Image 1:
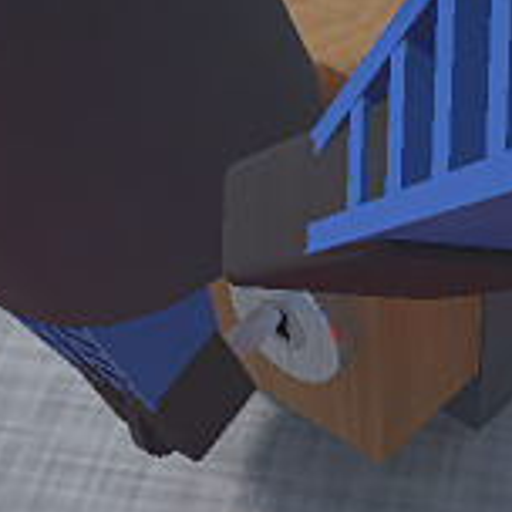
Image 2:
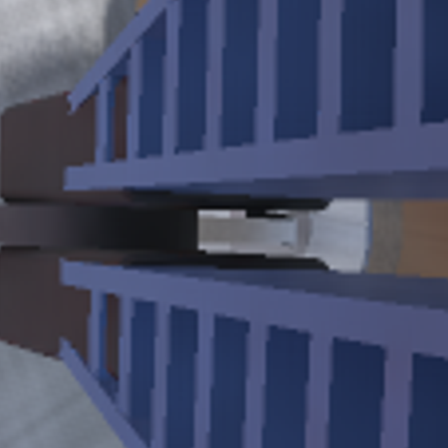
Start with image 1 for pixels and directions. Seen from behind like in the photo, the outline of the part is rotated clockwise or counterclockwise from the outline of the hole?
counterclockwise

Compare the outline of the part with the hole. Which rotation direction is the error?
Counterclockwise

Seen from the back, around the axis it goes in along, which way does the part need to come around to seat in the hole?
Clockwise

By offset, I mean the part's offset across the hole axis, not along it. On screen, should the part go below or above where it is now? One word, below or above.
below

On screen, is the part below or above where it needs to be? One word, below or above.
above

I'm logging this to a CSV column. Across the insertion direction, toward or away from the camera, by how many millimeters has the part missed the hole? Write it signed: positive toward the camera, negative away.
3.5
